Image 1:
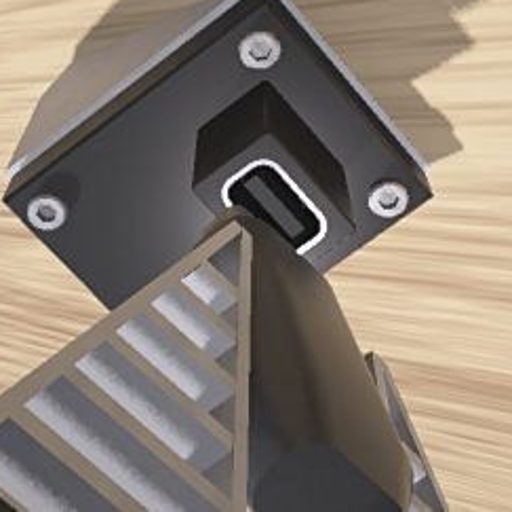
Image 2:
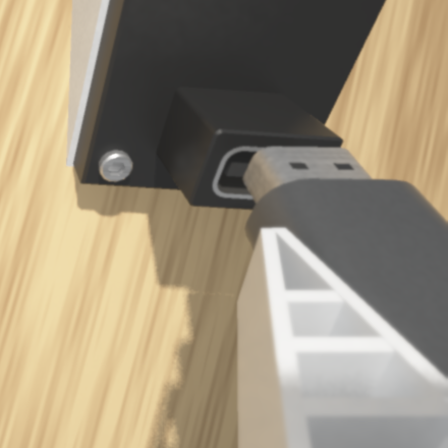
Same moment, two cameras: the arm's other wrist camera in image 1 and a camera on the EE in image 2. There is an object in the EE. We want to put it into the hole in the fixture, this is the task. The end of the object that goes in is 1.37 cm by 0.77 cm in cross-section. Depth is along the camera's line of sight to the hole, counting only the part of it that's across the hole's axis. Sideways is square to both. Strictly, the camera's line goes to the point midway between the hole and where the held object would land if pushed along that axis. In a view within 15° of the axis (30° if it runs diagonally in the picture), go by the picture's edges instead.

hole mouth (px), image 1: (274, 209)
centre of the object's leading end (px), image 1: (248, 249)
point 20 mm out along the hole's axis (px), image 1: (279, 299)
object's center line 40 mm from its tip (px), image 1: (311, 452)
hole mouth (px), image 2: (264, 174)
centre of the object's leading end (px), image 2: (294, 166)
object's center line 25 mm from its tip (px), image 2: (397, 313)
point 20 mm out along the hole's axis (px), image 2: (343, 257)
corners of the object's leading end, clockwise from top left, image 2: (257, 145), (354, 146), (329, 186), (238, 184)
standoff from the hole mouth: 5.2 mm
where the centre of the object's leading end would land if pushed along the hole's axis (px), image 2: (276, 149)
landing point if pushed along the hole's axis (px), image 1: (248, 228)

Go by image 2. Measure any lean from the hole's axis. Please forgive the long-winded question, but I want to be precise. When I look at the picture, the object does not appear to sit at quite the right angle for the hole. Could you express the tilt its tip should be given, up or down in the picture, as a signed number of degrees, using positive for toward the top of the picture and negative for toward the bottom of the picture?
-8°

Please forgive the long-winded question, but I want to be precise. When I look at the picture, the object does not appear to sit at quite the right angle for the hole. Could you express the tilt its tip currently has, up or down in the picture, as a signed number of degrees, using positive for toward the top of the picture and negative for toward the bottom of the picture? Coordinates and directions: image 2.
+8°

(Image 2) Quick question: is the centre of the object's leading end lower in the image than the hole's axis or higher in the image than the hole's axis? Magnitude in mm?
higher, 3.8 mm

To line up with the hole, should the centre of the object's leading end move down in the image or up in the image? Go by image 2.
down

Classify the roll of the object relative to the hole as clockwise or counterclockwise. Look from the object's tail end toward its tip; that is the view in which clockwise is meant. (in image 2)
counterclockwise

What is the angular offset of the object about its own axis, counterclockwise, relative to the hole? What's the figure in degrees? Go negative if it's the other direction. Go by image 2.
4
